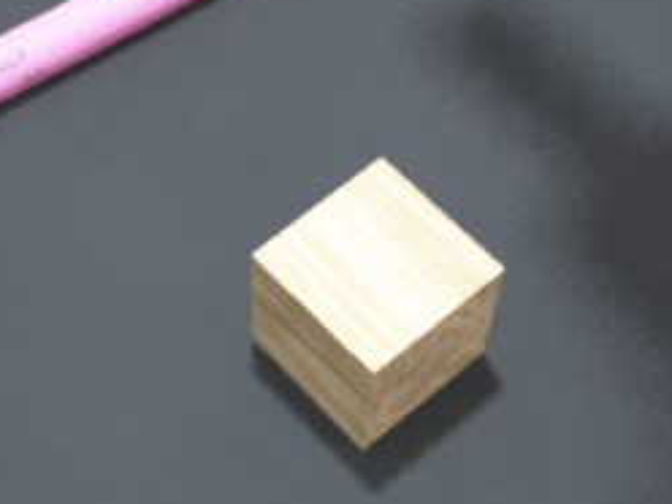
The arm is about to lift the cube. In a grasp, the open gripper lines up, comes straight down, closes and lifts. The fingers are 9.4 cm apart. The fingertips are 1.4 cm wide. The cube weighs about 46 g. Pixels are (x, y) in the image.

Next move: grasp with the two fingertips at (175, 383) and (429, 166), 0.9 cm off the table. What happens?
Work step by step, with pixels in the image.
Way in: clear.
The fingers overlap it by 3.3 cm from their tips.
Width at the pads: 4.2 cm
Once gripped, the pads press on it head-on.
Weight: about 46 g
Center of mass: (372, 305), 2.0 cm horizontally from the middle of where it's gripped
The pads can hold that.
Answer: It's held firmly, and lifts cleanly.
